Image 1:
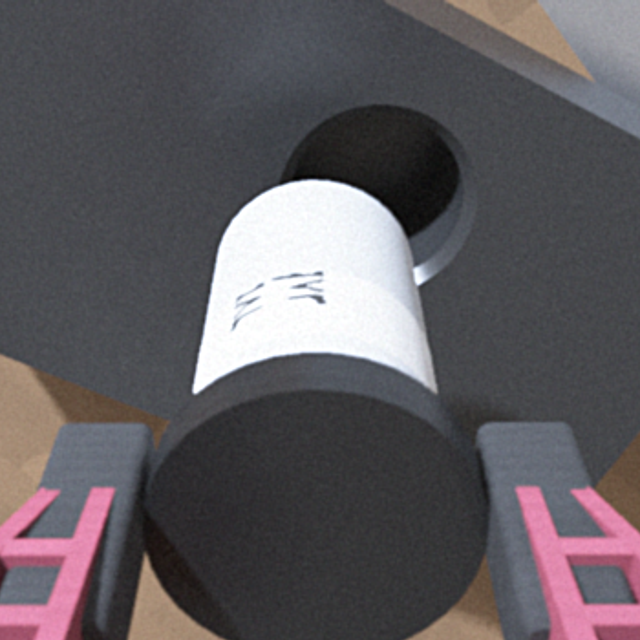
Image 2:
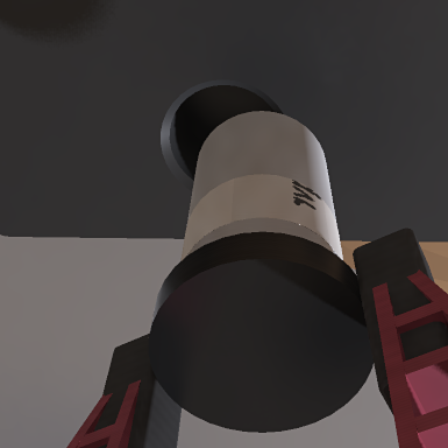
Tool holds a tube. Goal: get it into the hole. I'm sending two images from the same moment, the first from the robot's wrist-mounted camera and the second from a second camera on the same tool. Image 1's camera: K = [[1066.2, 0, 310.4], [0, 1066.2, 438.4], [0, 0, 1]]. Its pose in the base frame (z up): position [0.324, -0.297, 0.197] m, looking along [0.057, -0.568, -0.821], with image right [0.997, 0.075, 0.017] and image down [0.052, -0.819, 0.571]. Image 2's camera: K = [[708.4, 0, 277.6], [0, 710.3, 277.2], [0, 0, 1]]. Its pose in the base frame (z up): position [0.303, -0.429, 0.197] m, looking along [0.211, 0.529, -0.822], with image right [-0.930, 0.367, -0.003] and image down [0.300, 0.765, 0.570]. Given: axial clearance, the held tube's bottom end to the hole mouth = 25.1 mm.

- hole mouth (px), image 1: (377, 204)
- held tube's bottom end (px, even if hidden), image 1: (314, 272)
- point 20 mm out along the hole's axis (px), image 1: (386, 256)
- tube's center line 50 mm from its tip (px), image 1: (315, 473)
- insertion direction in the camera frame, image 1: [-0.02, -0.57, 0.82]
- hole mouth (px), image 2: (226, 143)
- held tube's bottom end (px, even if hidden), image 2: (261, 170)
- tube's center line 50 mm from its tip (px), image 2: (262, 309)
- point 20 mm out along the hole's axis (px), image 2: (220, 180)
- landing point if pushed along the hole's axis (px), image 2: (263, 125)
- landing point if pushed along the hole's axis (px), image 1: (311, 205)
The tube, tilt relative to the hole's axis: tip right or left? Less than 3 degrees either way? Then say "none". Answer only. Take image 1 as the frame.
none
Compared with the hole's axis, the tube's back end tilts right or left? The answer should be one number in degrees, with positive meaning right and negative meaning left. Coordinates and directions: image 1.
-1
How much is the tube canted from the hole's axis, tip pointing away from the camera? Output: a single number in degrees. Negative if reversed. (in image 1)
1
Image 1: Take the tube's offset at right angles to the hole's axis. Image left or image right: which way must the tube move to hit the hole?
Image right
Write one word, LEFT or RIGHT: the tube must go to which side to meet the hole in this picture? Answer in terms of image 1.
RIGHT
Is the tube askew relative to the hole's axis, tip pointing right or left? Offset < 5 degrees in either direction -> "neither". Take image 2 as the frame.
neither
